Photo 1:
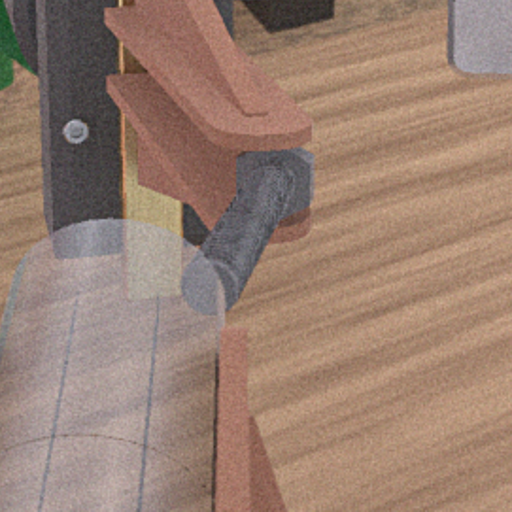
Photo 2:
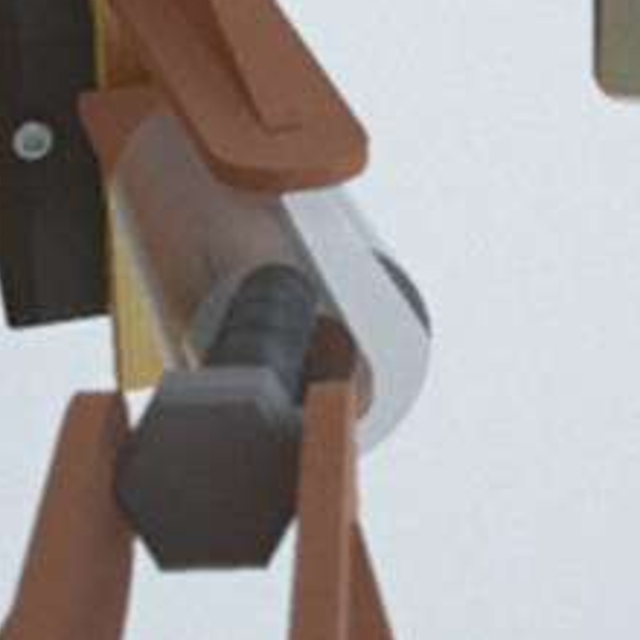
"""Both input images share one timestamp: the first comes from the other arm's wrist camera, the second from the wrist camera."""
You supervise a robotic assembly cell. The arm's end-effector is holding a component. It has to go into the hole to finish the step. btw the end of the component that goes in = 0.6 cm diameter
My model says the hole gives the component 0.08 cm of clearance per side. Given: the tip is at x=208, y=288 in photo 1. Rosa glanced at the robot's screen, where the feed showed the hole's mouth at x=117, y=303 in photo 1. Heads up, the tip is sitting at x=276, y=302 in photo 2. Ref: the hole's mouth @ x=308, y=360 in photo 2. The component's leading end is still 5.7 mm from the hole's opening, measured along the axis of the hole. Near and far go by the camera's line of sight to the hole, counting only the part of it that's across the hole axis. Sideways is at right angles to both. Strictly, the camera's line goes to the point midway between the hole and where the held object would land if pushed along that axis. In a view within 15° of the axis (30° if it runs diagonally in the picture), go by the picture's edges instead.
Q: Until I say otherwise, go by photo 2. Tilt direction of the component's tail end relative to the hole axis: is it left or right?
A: Left

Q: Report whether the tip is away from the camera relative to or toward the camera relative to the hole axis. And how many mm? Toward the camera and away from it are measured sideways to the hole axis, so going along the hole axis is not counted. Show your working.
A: Photo 2: tip at x=276, y=302, hole at x=308, y=360
Photo 1: tip at x=208, y=288, hole at x=117, y=303
Let g be the gap along the axis, d the offset away from photo 2's camera, and s the offset to the right in photo 2
s ≈ 0.0 mm
In photo 2 it looks -4.6 mm out along the axis: 0.51 g + 0.86 d = -4.6
In photo 1 it looks 2.4 mm out along the axis: 0.68 g + 0.17 d + 0.71 s = 2.4
Solving: g = 5.7 mm, d = -8.7 mm
So: Toward, 8.7 mm

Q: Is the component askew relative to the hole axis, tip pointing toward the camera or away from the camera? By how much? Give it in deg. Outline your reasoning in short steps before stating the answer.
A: Tip at x=276, y=302
30 mm back along its center line: x=225, y=441
If it were straight, that would be at x=399, y=534
The difference has a component of 146.5 px toward the camera
At about 15.66 px/mm, that's 146.5 / 15.66 = 9.4 mm
Its tail end leans asin(9.4 / 30) = 18° that way, so its tip points away from the camera
So: Away, 18 deg

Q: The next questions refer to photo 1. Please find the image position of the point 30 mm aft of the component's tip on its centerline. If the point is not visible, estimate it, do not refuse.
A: x=269, y=188

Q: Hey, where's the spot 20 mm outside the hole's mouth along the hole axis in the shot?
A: x=135, y=173

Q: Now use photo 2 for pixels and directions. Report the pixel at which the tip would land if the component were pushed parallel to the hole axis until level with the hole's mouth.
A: x=259, y=268

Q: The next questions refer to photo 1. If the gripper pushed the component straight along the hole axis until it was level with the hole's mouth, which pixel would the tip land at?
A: x=207, y=331

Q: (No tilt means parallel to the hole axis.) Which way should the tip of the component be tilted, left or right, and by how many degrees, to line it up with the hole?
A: Right, 14 degrees

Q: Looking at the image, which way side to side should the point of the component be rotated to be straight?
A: Right
